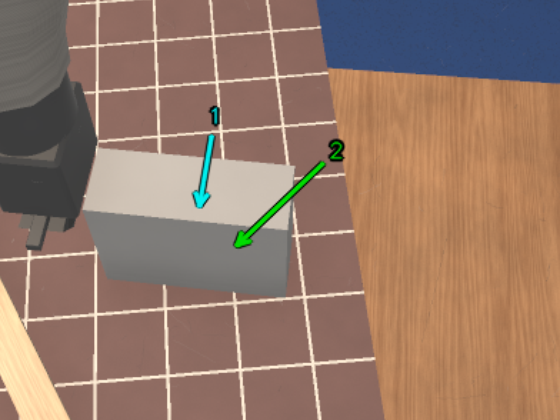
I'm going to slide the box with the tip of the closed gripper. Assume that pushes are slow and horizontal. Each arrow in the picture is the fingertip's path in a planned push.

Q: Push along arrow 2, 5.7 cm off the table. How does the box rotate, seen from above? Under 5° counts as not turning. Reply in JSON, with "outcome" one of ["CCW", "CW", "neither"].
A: {"outcome": "CW"}
